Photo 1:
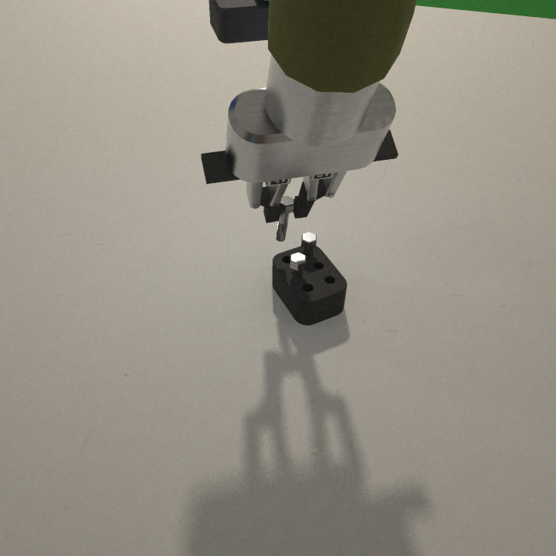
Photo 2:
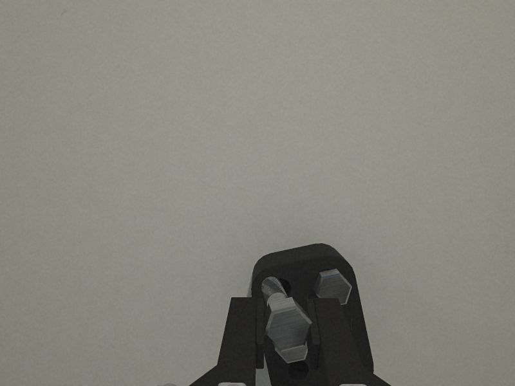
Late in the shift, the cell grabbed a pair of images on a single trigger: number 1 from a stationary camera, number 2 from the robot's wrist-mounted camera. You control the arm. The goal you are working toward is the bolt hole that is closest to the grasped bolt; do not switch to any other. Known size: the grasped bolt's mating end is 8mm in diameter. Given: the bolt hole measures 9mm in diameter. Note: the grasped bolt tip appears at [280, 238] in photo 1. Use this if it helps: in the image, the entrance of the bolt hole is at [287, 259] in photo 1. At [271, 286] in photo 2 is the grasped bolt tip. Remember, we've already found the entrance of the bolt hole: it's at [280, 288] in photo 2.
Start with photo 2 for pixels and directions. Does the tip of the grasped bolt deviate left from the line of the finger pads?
yes
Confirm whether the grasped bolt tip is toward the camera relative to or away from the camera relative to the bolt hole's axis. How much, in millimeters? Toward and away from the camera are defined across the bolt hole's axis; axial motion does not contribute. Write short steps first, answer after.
Photo 2: tip at [271, 286], bolt hole at [280, 288]
Photo 1: tip at [280, 238], bolt hole at [287, 259]
Let g be the gap along the axis, d the offset away from photo 2's camera, and s the offset to the right in photo 2
s ≈ -3.7 mm
In photo 2 it looks -1.5 mm out along the axis: 0.28 g + 0.96 d + 0.03 s = -1.5
In photo 1 it looks 16.9 mm out along the axis: 0.72 g - 0.62 d + 0.29 s = 16.9
Solving: g = 19.0 mm, d = -7.0 mm
Final answer: toward, 7.0 mm
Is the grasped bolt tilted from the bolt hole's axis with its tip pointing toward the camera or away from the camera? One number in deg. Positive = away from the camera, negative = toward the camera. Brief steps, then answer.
If it were straight, the grasped bolt would be seen about 16° from end-on
It's seen about 19° from end-on
Its back end leans 19 - 16 = 3° away from the camera, so its tip points toward the camera
Final answer: -3
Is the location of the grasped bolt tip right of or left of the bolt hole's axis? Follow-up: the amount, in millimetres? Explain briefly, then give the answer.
Tip at [271, 286], bolt hole at [280, 288]
Gap along the axis ≈ 18.8 mm
Pushed straight in, it lands at [270, 274]
Its miss has a component of 8.6 px left
Scale that way ≈ 2.33 px/mm
Offset = 8.6 / 2.33 = 3.7 mm
Final answer: left, 3.7 mm
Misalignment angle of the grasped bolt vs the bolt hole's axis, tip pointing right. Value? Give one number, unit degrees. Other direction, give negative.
-5
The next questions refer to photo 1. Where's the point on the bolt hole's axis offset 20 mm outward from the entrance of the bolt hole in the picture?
[287, 241]
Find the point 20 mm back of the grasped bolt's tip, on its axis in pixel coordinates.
[283, 220]
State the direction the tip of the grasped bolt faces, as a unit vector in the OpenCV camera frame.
[-0.12, 0.70, 0.71]
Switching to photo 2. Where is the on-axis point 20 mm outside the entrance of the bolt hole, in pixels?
[283, 303]
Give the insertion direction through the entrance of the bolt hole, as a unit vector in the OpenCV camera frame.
[0.01, -0.05, 1.00]
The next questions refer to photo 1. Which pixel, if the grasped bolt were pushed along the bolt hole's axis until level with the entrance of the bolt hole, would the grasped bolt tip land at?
[279, 255]
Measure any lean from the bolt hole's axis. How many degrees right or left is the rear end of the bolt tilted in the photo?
6° right.
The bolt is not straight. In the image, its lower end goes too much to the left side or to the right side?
left
